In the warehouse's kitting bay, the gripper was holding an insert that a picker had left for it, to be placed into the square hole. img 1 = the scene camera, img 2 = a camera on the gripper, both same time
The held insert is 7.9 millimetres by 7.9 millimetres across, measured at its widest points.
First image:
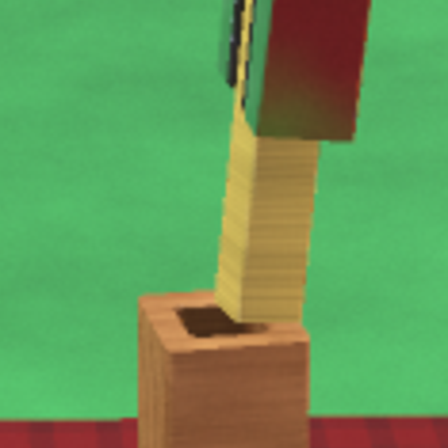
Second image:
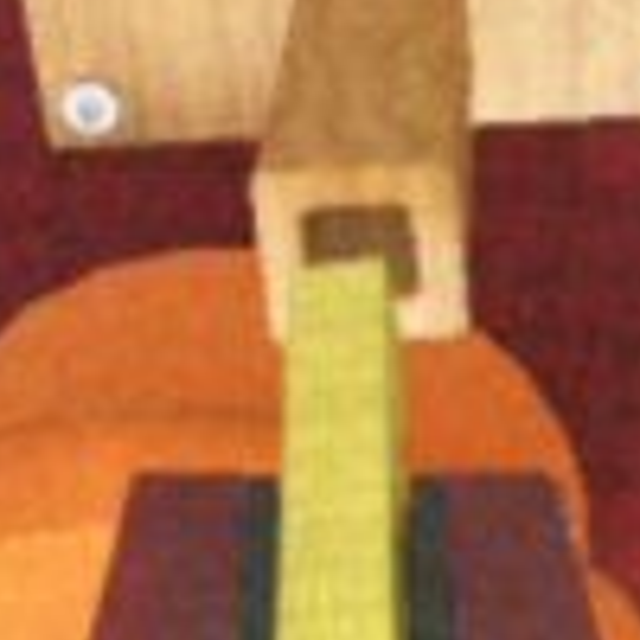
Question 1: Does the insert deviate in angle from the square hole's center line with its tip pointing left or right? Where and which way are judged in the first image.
Left
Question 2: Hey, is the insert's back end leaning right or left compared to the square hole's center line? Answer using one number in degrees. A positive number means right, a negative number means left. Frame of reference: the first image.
5
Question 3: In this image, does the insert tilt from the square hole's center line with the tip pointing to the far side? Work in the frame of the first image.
No
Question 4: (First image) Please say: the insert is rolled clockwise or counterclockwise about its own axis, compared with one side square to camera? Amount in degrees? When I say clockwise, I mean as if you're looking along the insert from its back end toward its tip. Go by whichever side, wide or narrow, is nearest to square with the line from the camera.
Counterclockwise, 22°
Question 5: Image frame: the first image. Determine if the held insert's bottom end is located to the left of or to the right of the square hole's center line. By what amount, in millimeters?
Right, 3.9 mm
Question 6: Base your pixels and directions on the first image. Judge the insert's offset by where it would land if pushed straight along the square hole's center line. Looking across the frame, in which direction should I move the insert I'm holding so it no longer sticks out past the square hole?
To the left.
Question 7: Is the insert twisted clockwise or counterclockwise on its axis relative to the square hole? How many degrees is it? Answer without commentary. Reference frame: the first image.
Counterclockwise, 5°
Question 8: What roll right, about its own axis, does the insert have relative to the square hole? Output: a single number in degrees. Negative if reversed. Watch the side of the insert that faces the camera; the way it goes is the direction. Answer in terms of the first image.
5
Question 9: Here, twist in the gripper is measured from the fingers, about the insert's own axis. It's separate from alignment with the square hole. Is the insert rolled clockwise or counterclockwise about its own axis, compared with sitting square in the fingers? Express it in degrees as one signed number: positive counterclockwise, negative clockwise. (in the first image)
11
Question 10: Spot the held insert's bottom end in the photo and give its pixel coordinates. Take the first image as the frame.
x=257, y=310
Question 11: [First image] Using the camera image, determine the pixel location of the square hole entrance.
x=222, y=317
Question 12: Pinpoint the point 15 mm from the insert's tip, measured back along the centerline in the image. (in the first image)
x=271, y=180
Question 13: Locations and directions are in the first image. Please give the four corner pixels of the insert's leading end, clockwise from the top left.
x=212, y=299, x=278, y=299, x=303, y=322, x=236, y=322
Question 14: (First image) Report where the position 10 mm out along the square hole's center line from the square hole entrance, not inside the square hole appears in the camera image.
x=223, y=233
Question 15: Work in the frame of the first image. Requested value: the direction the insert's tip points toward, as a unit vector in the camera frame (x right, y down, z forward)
[-0.09, 0.99, 0.11]
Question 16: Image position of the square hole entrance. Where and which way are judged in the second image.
x=360, y=255
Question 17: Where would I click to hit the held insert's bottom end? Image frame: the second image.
x=344, y=302
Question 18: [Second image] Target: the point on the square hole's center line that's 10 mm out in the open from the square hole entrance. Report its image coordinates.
x=352, y=327
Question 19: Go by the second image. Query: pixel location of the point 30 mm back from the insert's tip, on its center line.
x=344, y=590
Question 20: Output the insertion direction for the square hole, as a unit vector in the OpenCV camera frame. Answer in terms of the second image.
[0.05, -0.40, 0.92]
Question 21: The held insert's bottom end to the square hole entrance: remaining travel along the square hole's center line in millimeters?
1.2 mm
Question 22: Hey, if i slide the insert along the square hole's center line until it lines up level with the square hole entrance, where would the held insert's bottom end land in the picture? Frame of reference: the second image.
x=345, y=293
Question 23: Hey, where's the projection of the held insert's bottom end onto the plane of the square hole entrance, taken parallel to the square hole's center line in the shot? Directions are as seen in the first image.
x=257, y=321
